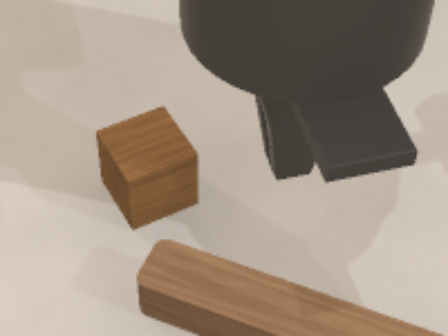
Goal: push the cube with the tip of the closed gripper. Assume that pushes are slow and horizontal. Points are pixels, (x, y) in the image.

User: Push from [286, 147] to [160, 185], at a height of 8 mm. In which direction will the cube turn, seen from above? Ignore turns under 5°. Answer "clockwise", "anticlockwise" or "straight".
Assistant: clockwise
